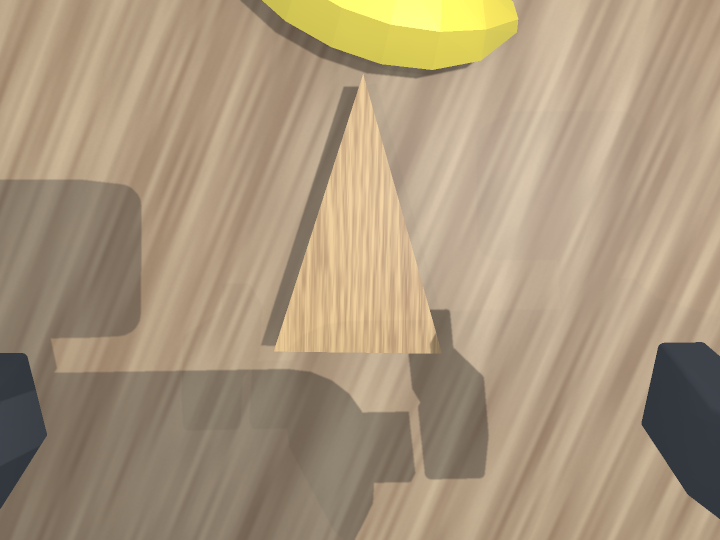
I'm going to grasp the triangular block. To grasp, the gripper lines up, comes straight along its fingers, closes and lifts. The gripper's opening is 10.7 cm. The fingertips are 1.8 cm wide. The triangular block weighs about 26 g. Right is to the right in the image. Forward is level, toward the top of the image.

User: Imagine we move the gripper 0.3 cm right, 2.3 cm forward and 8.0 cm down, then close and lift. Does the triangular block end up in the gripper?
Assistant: No
